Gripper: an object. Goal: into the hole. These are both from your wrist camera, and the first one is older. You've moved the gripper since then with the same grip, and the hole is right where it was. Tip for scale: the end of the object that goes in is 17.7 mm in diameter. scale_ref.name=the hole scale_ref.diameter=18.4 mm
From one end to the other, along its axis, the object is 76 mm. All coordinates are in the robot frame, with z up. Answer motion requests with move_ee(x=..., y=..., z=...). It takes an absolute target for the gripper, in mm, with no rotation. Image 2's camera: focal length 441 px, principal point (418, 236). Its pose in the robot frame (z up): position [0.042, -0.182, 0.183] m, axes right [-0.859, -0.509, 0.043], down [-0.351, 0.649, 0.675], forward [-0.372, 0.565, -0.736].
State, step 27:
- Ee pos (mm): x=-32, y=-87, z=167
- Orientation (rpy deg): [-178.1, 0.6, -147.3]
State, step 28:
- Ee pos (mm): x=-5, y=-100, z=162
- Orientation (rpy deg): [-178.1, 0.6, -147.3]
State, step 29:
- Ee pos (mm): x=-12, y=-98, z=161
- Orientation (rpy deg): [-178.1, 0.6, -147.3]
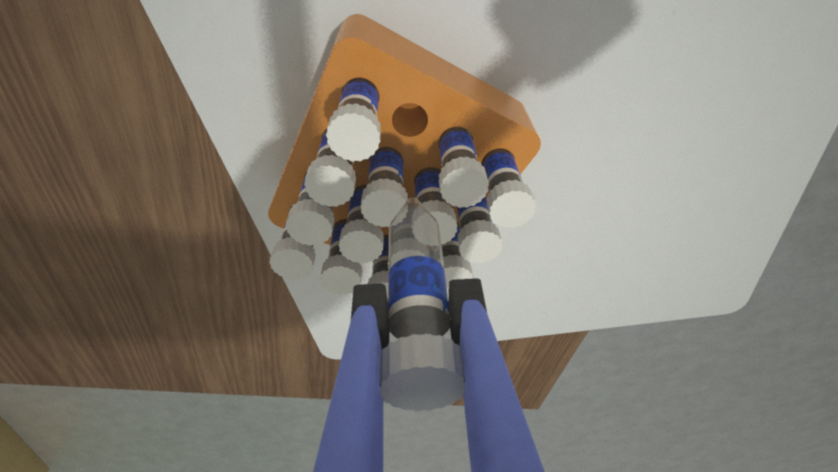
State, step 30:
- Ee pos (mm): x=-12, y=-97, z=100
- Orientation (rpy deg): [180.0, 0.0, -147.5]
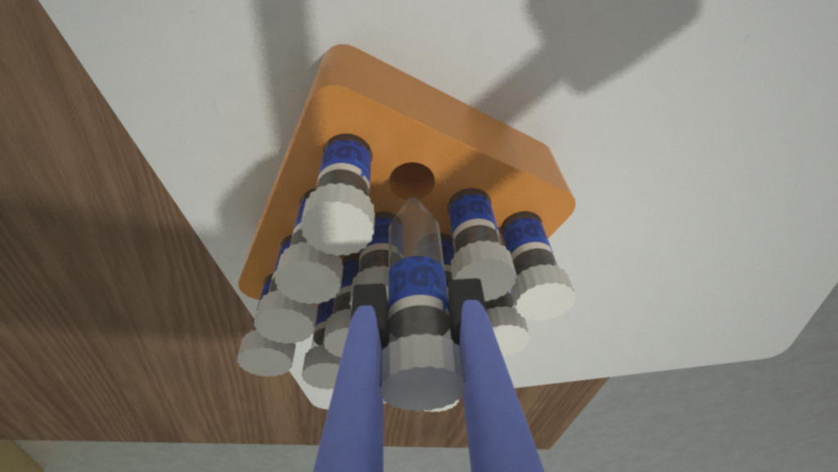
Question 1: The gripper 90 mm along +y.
move_ee(x=-12, y=-7, z=100)

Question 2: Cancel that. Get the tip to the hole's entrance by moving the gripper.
move_ee(x=-12, y=-97, z=87)
